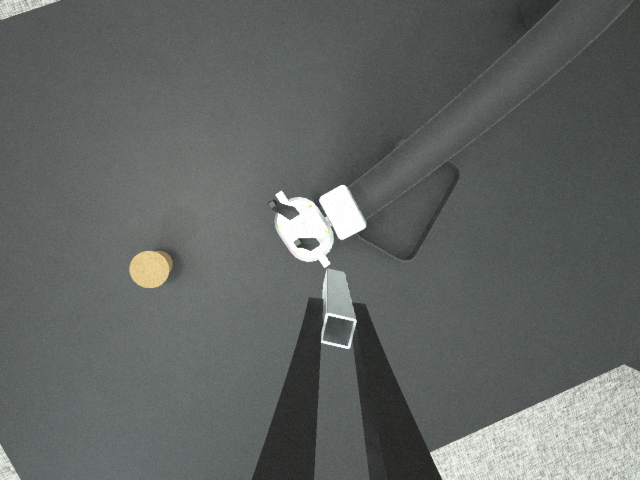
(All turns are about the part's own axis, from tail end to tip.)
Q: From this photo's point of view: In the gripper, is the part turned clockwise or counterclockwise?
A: clockwise
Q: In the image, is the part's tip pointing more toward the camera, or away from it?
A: away
